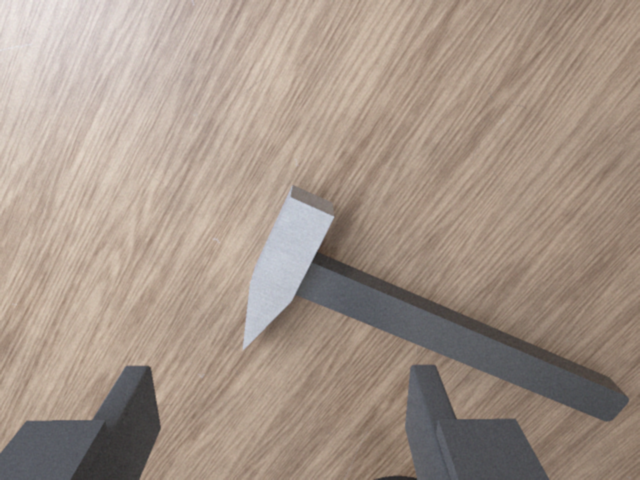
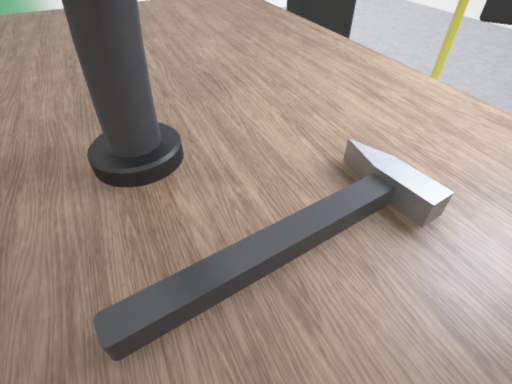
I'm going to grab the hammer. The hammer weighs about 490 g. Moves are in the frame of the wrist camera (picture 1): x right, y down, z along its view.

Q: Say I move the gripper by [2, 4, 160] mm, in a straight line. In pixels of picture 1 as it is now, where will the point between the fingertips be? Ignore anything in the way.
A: [305, 316]

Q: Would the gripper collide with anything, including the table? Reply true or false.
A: true

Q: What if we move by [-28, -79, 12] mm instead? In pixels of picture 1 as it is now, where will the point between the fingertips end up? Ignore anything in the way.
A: [197, 133]

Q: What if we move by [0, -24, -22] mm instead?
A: [274, 326]

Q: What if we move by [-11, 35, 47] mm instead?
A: [265, 444]

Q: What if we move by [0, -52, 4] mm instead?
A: [283, 215]

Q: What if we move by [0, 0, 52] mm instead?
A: [293, 352]

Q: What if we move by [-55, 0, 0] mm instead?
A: [92, 395]

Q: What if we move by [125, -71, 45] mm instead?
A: [612, 174]
